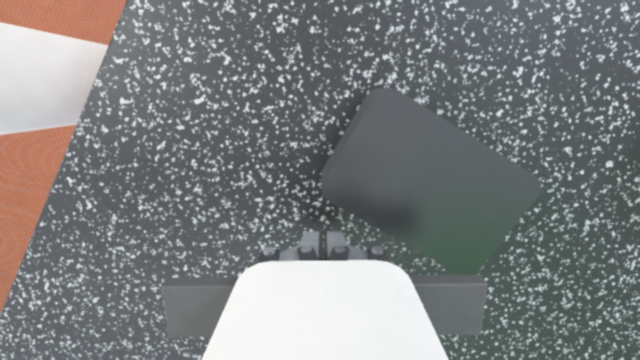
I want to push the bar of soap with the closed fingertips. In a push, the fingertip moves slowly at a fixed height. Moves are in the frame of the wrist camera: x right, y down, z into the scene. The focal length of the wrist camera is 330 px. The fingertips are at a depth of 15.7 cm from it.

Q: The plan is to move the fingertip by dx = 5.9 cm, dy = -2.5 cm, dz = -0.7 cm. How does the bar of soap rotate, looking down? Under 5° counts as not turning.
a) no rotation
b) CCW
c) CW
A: b

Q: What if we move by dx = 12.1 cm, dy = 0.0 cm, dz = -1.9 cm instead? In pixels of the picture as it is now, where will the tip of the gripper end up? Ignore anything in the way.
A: (612, 248)

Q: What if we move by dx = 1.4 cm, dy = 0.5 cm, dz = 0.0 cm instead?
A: (351, 251)
